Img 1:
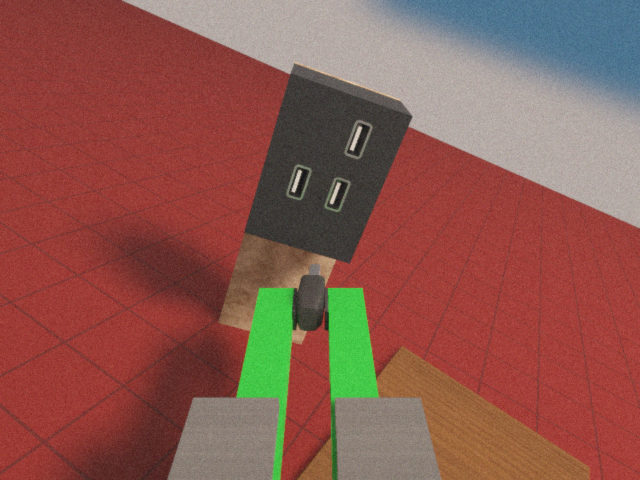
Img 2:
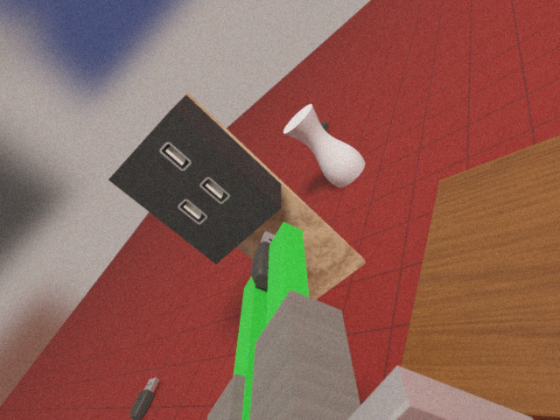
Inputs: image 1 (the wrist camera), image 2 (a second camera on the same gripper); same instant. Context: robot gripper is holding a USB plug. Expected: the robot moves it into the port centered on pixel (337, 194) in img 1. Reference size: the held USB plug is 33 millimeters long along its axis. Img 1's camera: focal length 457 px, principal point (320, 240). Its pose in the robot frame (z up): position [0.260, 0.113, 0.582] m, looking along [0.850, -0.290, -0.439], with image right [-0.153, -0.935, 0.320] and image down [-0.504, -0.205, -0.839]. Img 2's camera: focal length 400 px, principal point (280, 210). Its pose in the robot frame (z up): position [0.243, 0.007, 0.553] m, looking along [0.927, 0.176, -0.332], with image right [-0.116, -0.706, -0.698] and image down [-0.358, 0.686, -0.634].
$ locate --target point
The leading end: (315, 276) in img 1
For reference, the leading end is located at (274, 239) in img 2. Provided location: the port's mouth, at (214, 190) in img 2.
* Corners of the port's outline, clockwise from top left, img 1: (336, 178), (348, 182), (338, 210), (326, 206)
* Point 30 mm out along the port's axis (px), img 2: (204, 221)
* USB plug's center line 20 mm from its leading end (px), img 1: (311, 300)
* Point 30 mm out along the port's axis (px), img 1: (340, 227)

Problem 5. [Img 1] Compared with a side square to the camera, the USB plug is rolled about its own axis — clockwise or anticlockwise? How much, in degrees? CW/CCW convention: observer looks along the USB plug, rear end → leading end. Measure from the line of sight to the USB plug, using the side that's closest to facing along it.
9° anticlockwise

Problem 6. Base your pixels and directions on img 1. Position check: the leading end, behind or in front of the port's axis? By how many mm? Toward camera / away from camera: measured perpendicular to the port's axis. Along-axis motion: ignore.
36.2 mm behind

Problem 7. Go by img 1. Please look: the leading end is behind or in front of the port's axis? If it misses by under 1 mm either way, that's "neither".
Behind
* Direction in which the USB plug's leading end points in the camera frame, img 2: [0.09, -0.50, 0.86]

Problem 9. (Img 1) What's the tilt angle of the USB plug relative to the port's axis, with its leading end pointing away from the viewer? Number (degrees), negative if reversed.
3

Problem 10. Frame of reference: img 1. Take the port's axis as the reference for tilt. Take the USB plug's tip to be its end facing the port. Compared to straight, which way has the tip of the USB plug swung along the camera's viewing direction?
Away from the camera
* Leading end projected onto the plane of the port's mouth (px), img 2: (274, 234)

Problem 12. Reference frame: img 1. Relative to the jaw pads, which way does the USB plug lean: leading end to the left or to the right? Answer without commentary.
Right

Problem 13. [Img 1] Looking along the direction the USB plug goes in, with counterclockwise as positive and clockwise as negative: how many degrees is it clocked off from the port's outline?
19°

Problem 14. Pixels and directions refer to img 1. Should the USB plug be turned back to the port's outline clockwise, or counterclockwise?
clockwise
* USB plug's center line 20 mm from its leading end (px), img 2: (270, 263)
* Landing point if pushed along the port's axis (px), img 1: (315, 271)

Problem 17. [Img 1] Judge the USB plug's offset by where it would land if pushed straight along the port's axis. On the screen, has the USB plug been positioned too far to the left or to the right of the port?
It has been positioned too far to the left.

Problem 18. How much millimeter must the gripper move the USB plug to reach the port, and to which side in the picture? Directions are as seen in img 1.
10.1 mm to the right

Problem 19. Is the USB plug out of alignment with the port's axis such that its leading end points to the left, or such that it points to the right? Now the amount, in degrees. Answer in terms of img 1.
4° right

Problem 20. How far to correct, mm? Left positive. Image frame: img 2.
32.4 mm

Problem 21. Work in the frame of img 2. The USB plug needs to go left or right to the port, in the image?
Left

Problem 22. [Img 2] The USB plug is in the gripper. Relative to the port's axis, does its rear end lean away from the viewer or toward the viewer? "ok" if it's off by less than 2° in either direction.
Away
